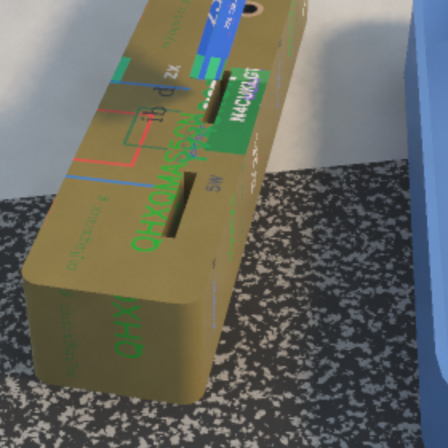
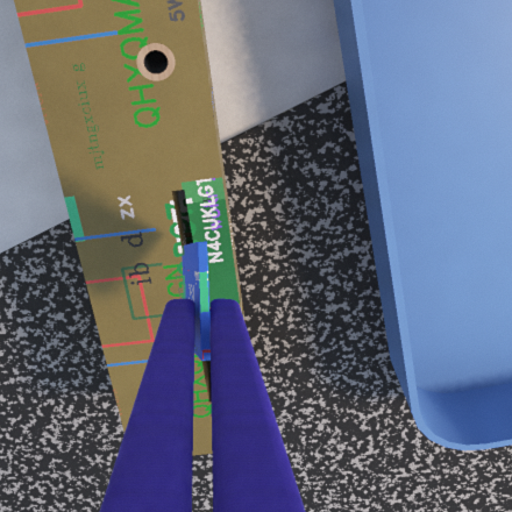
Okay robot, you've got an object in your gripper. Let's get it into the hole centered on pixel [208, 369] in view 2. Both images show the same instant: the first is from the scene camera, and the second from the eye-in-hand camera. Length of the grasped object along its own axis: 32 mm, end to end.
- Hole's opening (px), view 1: x=179, y=203
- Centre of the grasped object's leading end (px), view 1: x=205, y=79
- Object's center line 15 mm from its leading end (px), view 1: x=224, y=19
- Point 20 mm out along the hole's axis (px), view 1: x=178, y=132
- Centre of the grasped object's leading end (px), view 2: x=187, y=293
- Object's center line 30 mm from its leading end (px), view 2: x=203, y=299
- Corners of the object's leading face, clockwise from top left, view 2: x=181, y=246, x=189, y=245, x=193, y=341, x=184, y=341
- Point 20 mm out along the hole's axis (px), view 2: x=209, y=420
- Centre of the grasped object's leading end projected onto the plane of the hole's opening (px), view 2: x=188, y=268
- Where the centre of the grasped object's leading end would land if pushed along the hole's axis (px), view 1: x=205, y=119

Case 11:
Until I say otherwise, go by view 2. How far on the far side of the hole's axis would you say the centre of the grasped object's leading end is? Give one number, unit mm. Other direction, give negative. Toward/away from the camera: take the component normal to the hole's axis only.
-34.8

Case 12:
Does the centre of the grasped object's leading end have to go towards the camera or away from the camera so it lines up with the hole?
Away

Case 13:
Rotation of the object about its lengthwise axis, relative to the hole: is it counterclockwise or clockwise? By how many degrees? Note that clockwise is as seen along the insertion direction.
Clockwise, 8°

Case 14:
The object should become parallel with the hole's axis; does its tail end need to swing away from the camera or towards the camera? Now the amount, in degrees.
Away, 32°

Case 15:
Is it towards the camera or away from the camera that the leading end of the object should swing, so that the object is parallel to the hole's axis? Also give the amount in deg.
Towards, 32°

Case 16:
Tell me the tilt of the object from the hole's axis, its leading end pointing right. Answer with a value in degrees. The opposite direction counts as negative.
-7

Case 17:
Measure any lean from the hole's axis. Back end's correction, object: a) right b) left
b

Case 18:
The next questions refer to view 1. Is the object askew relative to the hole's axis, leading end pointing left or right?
Left

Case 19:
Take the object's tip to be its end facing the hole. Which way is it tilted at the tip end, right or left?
left
